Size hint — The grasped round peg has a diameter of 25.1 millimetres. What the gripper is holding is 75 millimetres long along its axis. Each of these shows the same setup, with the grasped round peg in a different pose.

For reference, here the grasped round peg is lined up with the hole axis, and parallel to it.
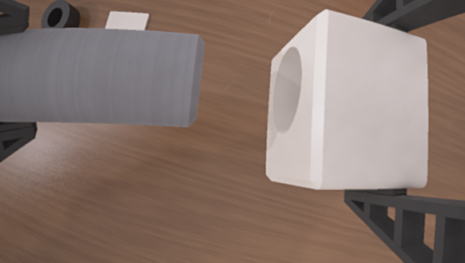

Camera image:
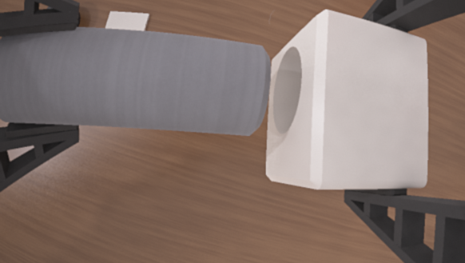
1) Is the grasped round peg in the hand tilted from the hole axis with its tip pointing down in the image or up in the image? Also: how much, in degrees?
1 deg down
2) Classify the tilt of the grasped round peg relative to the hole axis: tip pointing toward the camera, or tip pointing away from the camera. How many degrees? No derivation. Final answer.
1 deg away
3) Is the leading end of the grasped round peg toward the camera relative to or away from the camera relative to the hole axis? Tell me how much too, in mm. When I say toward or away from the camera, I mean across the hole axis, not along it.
2 mm toward

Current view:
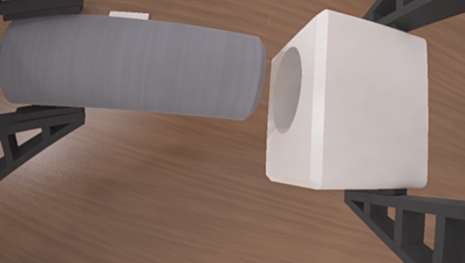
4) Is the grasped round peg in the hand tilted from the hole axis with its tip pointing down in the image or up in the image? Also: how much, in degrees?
2 deg down
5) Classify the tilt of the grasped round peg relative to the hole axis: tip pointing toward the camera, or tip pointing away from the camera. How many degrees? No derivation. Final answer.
3 deg away
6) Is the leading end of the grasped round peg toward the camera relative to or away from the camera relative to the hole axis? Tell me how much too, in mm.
5 mm away

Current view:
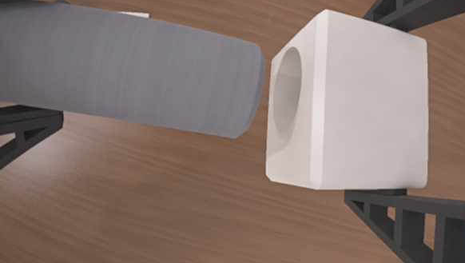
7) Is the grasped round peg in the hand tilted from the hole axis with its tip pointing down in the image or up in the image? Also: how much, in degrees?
7 deg down
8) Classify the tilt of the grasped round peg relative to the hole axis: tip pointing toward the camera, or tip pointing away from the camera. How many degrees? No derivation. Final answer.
3 deg away
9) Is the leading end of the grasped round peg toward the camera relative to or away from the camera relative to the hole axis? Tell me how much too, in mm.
7 mm toward

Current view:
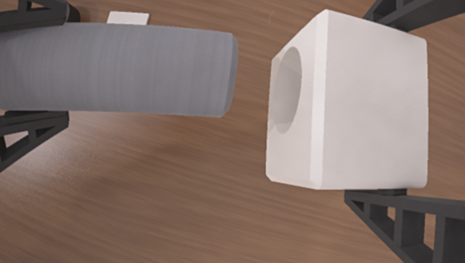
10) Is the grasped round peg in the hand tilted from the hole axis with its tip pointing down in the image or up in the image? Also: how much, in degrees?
0 deg
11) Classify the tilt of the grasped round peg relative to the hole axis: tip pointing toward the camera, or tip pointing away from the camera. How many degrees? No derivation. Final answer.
0 deg
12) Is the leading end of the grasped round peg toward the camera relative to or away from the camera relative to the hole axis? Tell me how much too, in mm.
6 mm away

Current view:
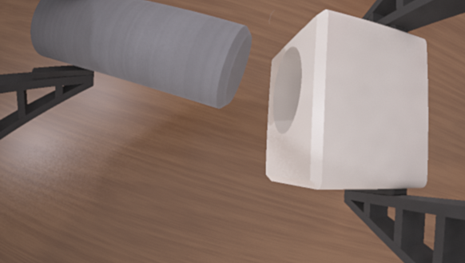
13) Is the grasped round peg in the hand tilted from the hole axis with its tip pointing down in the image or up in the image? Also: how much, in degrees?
11 deg down
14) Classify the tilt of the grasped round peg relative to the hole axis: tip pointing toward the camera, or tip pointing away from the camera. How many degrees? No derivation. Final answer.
19 deg toward
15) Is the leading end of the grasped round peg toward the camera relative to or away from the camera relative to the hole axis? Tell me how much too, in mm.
3 mm away

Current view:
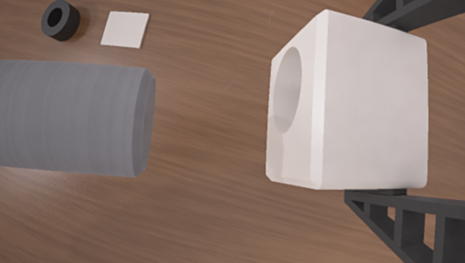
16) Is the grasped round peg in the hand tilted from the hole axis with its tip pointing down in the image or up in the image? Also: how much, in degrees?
2 deg down
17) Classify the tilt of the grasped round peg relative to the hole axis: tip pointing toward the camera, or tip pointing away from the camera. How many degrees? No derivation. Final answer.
0 deg
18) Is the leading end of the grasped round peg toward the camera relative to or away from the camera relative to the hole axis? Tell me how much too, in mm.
12 mm toward

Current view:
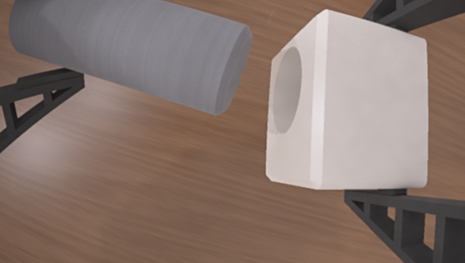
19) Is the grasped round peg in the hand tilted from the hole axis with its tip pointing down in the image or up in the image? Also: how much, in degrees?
12 deg down
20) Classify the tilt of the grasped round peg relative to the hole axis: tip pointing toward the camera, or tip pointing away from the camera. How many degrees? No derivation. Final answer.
15 deg toward
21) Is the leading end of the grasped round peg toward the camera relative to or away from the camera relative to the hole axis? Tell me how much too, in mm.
5 mm toward
